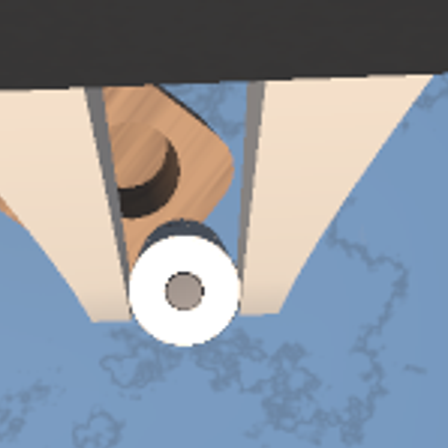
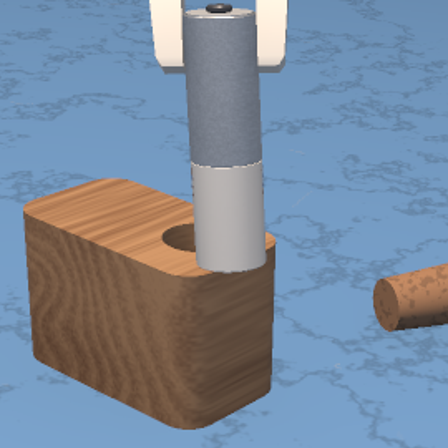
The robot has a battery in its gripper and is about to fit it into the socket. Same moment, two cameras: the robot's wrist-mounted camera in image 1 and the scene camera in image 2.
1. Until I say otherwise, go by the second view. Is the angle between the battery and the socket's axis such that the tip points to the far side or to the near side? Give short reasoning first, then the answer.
If it were straight, the battery would be seen about 66° from end-on
It's seen about 74° from end-on
Its tail end leans 74 - 66 = 8° to the far side, so its tip points to the near side
=> near side

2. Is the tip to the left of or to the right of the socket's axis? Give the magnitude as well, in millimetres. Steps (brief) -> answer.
Tip at [231, 263], socket at [198, 237]
Gap along the axis ≈ 1.1 mm
Pushed straight in, it lands at [231, 268]
Its miss has a component of 33.0 px right
Scale that way ≈ 4.78 px/mm
Offset = 33.0 / 4.78 = 6.9 mm
=> right, 6.9 mm

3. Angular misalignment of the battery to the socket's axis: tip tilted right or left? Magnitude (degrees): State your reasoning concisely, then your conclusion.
Tip at [231, 263]
50 mm back along its center line: [219, 11]
If it were straight, that would be at [234, 18]
The difference has a component of 15.3 px left
At about 5.32 px/mm, that's 15.3 / 5.32 = 2.9 mm
Its tail end leans asin(2.9 / 50) = 3° that way, so its tip points right
=> right, 3°

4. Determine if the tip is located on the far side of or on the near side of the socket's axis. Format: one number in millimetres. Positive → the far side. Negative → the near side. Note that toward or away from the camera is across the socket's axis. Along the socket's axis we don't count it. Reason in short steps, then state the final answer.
Tip at [231, 263], socket at [198, 237]
Gap along the axis ≈ 1.1 mm
Pushed straight in, it lands at [231, 268]
Its miss has a component of 30.2 px to the near side
Scale that way ≈ 1.93 px/mm
Offset = 30.2 / 1.93 = 15.6 mm
=> -15.6
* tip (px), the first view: [183, 262]
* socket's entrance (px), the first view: [131, 170]
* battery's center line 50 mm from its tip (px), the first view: [184, 290]
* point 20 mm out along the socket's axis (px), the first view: [135, 189]
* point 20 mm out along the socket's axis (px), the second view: [198, 148]
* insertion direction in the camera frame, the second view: [-0.07, 0.87, 0.50]
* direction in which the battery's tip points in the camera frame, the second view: [0.00, 0.93, 0.38]
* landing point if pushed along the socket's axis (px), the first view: [182, 260]
